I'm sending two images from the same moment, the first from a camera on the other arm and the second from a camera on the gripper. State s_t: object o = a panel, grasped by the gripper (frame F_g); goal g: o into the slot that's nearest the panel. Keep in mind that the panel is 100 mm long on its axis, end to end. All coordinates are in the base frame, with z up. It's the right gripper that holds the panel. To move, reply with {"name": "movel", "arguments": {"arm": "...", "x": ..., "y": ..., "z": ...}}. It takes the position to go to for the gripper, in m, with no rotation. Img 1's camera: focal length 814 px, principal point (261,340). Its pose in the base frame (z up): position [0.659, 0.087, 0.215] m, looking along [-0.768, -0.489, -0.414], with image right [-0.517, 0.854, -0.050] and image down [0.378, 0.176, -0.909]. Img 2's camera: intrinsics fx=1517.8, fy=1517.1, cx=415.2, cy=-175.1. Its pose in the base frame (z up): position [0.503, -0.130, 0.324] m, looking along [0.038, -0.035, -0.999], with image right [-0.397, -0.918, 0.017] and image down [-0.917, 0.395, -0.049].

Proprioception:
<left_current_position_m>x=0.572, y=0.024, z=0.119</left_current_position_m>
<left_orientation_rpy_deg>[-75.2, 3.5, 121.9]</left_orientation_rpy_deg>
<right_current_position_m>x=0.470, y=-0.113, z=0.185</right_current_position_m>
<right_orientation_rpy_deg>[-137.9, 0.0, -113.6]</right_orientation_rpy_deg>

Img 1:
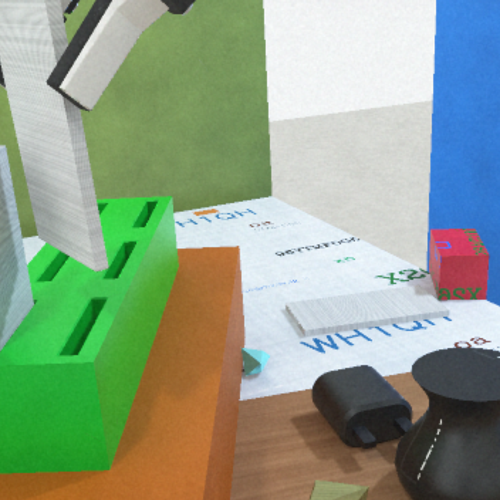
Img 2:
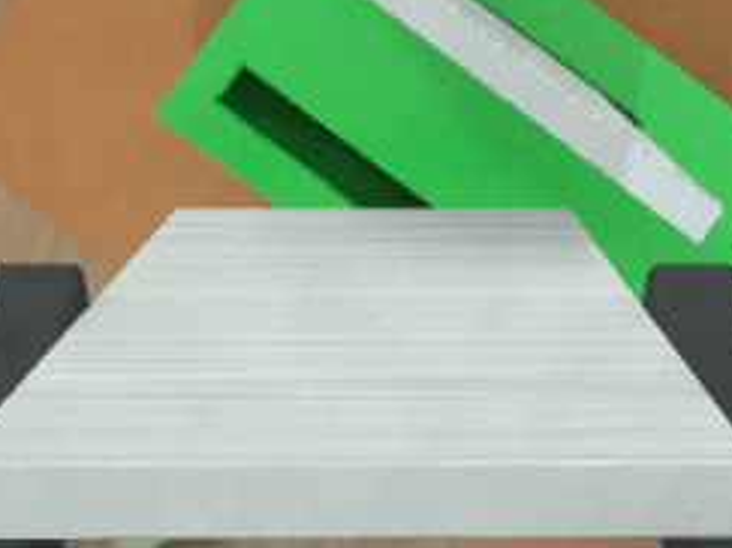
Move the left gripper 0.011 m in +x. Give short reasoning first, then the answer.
Now at x=0.572, y=0.024, z=0.119
Move by x=0.011, y=0.000, z=0.000
x: 0.572 + 0.011 = 0.583
y: 0.024 + 0.000 = 0.024
z: 0.119 + 0.000 = 0.119
So: {"name": "movel", "arguments": {"arm": "left", "x": 0.583, "y": 0.024, "z": 0.119}}
